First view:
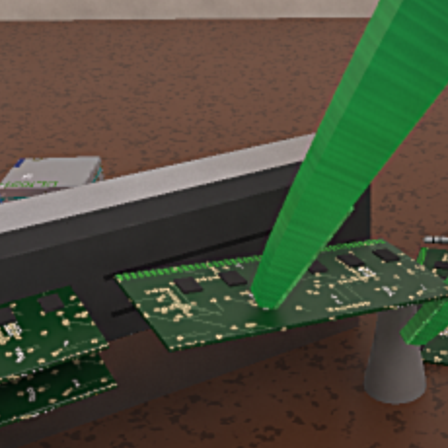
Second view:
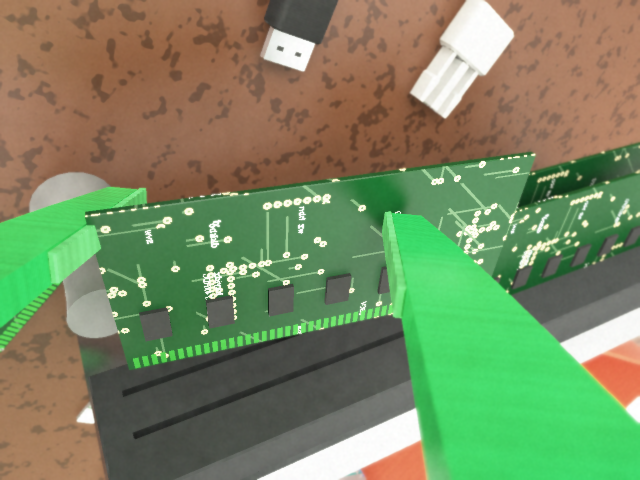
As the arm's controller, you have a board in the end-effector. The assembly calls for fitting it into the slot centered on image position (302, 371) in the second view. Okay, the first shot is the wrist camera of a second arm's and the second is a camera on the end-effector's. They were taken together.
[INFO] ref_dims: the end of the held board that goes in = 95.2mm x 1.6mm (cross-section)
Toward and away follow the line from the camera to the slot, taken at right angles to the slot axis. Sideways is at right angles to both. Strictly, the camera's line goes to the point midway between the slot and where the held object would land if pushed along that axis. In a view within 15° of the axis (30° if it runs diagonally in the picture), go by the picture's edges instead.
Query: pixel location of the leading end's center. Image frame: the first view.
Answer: [260, 257]

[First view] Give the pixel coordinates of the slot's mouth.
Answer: [238, 241]

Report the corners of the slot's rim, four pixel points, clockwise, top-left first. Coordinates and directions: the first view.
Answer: [108, 274], [350, 207], [350, 212], [110, 280]

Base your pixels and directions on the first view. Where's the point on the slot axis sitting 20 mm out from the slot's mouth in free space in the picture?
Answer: [264, 264]

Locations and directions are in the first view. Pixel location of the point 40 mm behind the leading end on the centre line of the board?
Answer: [322, 311]

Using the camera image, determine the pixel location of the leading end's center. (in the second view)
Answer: [322, 326]

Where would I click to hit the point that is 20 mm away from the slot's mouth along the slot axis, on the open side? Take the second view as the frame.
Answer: [304, 325]

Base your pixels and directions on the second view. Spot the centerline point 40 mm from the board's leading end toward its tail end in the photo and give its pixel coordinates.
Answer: [334, 198]

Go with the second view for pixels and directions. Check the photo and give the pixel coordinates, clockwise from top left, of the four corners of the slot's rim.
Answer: [139, 429], [428, 320], [432, 325], [141, 436]

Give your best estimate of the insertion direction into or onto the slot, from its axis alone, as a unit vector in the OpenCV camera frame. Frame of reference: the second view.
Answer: [-0.04, 0.77, 0.64]

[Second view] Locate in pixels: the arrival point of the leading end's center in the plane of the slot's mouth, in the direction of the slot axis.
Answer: [318, 382]

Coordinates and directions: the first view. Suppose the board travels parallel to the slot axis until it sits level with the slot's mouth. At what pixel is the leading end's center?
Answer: [230, 229]

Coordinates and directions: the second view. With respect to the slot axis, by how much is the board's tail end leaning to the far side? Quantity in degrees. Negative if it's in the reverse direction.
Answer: 0

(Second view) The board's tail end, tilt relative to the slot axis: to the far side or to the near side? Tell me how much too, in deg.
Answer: 0°

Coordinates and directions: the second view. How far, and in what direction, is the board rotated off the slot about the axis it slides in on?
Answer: 9 degrees clockwise

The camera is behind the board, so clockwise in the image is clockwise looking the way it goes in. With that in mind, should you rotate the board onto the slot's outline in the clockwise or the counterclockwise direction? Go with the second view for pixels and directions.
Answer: Rotate it in the counterclockwise direction.

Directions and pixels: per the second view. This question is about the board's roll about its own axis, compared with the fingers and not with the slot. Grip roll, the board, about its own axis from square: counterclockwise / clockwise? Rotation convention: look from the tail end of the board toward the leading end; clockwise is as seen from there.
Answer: counterclockwise

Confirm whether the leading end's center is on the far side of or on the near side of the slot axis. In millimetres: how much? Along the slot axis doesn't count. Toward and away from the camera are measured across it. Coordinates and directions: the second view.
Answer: near side, 3.1 mm

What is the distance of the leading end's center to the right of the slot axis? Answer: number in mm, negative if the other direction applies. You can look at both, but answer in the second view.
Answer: 4.9

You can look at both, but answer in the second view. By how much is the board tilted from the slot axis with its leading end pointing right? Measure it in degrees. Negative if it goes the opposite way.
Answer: 0
